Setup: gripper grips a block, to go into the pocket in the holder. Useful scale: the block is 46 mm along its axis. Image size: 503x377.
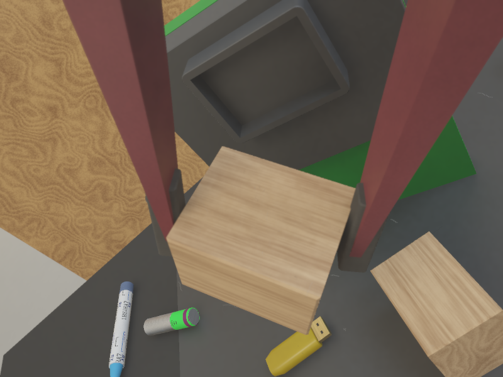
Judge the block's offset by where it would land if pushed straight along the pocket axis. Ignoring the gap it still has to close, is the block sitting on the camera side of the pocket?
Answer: No
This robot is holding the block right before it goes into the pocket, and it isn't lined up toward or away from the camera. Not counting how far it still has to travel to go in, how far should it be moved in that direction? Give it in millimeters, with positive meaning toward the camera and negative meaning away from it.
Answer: +17.1 mm
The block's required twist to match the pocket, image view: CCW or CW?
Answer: CCW
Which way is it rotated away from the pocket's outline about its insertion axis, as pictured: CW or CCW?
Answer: CW
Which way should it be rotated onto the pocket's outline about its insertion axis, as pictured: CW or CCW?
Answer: CCW
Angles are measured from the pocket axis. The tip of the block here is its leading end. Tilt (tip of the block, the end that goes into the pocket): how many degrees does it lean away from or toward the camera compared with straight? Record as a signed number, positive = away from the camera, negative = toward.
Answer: -8.1°
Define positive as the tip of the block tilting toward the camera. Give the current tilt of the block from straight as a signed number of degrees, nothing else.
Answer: 8.1
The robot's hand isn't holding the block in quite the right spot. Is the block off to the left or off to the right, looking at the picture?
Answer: It's off to the right.
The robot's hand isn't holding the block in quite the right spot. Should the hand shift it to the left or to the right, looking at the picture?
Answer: It should shift it to the left.
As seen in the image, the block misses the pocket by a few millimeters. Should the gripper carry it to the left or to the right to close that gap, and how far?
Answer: To the left, 12.2 mm
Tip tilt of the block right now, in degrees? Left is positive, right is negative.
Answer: -18.1°
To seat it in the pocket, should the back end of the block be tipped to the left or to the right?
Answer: right
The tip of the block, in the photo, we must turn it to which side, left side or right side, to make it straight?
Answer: left
